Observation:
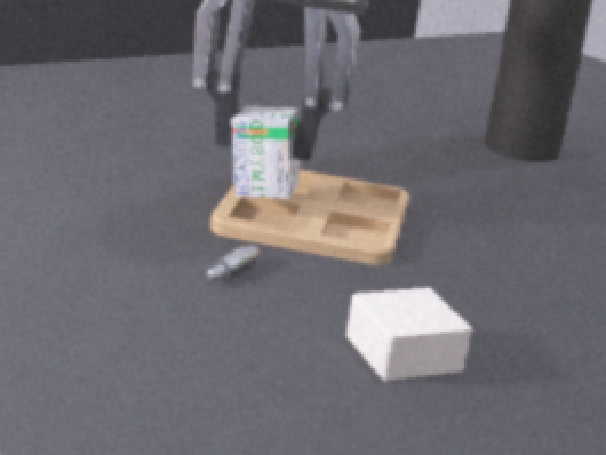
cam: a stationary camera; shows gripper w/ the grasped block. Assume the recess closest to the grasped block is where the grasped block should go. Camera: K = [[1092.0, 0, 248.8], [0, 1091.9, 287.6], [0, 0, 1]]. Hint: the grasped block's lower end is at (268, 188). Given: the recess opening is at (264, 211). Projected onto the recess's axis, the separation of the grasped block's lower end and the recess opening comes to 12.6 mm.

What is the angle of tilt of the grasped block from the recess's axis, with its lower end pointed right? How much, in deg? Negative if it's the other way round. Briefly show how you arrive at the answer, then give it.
Lower end at (268, 188)
30 mm back along its center line: (266, 138)
If it were straight, that would be at (273, 140)
The difference has a component of 7.1 px left
At about 1.74 px/mm, that's 7.1 / 1.74 = 4.1 mm
Its top leans asin(4.1 / 30) = 8° that way, so its lower end points right
Answer: 8

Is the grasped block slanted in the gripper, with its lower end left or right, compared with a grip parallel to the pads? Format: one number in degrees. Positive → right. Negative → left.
9

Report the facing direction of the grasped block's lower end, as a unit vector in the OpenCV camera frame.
[0.03, 0.93, 0.38]

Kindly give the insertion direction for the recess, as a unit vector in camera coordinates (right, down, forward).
[-0.10, 0.89, 0.45]

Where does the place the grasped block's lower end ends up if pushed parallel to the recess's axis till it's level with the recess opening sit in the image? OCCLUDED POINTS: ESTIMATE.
(265, 208)

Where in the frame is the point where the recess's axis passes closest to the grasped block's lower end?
(267, 191)
